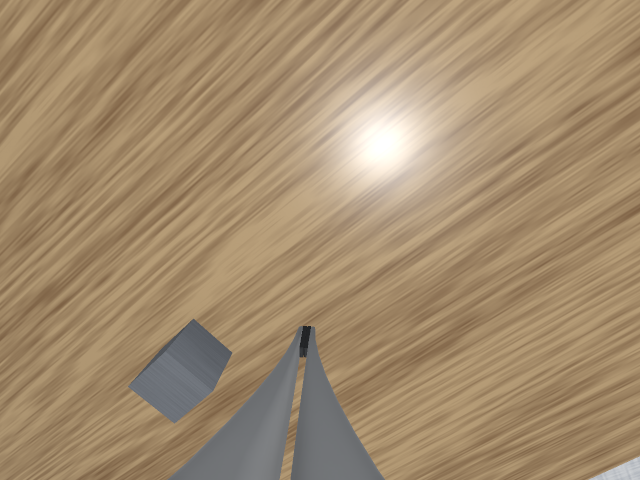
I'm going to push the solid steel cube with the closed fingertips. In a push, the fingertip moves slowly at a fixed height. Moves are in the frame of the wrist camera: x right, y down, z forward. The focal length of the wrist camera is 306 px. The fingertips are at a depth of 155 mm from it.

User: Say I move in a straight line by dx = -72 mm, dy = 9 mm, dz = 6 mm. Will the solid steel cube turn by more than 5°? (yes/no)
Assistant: yes

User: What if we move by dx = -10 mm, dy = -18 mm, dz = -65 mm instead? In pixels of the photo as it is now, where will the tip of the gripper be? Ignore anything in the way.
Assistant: (263, 334)

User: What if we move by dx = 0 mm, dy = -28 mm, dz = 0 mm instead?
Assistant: (307, 275)

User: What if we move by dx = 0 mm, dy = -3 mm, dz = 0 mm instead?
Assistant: (307, 323)
